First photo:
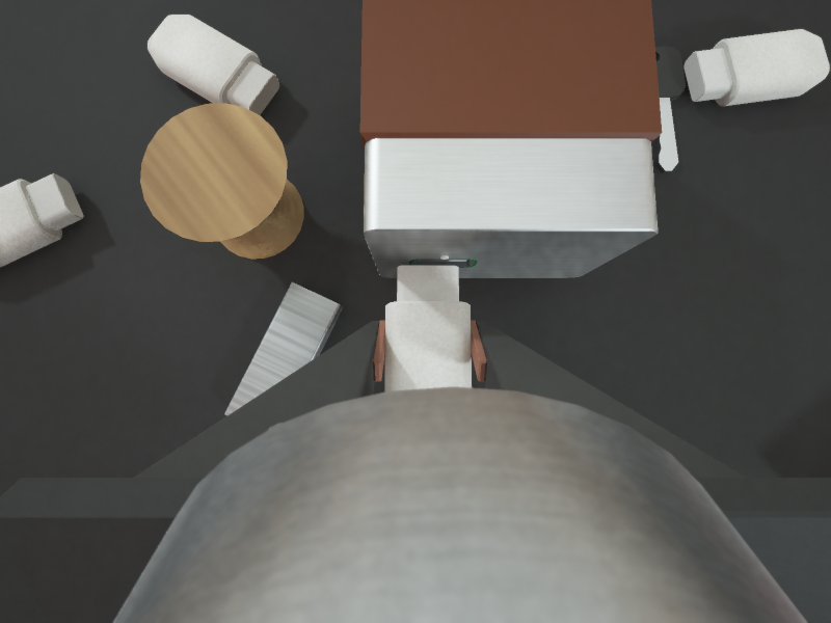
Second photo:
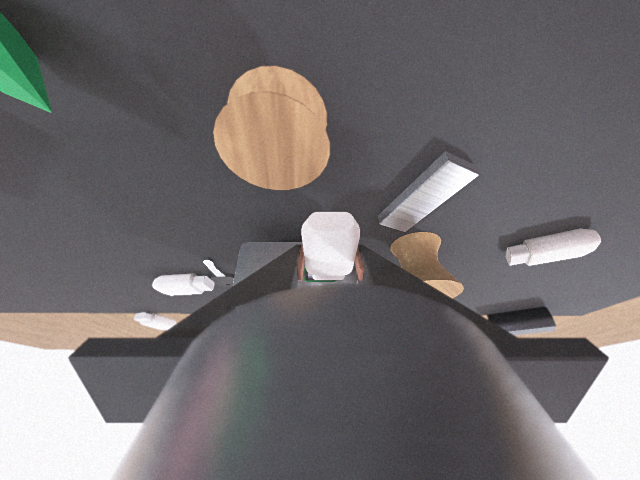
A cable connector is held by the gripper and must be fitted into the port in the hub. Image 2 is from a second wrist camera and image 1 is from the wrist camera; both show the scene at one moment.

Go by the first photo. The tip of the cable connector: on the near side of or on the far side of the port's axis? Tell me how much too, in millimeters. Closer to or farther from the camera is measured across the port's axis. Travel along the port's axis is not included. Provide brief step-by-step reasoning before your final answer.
The first photo: tip at (427, 268), port at (442, 263)
The second photo: tip at (328, 273), port at (320, 273)
Let g be the gap along the axis, d the offset away from the first photo's camera, and s the offset to the right in the first photo
s ≈ -4.0 mm
In the first photo it looks 1.2 mm out along the axis: 0.97 g + 0.24 d = 1.2
In the second photo it looks 0.0 mm out along the axis: 0.43 g + 0.9 d - 0.03 s = 0.0
Solving: g = 1.4 mm, d = -0.8 mm
Answer: near side, 0.8 mm

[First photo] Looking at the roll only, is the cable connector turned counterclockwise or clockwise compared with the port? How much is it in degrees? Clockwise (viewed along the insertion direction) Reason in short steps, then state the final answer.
Across its tip, its midline runs from (397, 268) to (458, 268)
Matched to the port, that would run from (397, 268) to (458, 268)
So it's rolled about 0°
Answer: 0°
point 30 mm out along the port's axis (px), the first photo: (443, 378)
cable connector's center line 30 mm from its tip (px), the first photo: (428, 383)
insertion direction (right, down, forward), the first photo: [0.00, -0.99, 0.13]
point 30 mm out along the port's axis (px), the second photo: (320, 241)
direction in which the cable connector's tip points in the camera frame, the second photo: [0.00, 0.55, 0.84]
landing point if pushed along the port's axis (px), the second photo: (328, 274)
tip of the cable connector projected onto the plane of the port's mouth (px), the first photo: (427, 262)
